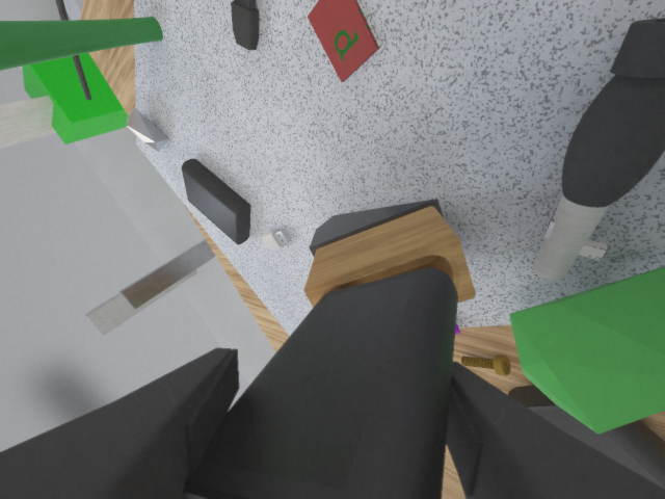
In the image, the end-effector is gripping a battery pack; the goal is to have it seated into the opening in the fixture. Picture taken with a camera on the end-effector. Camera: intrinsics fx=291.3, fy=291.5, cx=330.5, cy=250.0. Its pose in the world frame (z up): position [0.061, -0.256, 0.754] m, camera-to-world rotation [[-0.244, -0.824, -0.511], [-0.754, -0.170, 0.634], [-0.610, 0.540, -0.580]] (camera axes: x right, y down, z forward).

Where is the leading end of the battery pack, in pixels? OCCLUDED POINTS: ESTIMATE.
(381, 300)
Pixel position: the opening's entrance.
(387, 292)
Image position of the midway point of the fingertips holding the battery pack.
(334, 374)
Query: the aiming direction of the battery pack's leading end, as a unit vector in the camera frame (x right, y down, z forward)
[0.40, -0.39, 0.83]
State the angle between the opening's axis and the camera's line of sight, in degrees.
33
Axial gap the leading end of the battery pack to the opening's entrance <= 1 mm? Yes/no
no
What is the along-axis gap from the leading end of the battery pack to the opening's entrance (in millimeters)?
13.8
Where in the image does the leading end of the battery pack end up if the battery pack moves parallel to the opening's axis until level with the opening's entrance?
(379, 281)
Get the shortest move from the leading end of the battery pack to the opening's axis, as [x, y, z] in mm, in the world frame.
[-6.0, -2.4, -0.7]
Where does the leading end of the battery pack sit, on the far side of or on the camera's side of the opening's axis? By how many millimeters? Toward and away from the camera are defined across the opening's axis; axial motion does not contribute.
6.0 mm to the camera's side
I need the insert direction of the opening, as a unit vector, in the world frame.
[-0.14, 0.58, -0.81]
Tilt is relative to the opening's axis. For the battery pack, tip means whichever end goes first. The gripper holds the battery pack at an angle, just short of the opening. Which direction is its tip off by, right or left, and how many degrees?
Right, 18 degrees
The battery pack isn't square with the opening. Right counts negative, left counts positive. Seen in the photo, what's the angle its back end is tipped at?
18°
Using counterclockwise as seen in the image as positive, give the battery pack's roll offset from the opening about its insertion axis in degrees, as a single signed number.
4
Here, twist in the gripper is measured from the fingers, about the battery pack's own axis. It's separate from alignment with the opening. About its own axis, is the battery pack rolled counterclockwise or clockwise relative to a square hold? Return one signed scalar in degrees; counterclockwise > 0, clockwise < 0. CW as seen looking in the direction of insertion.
30
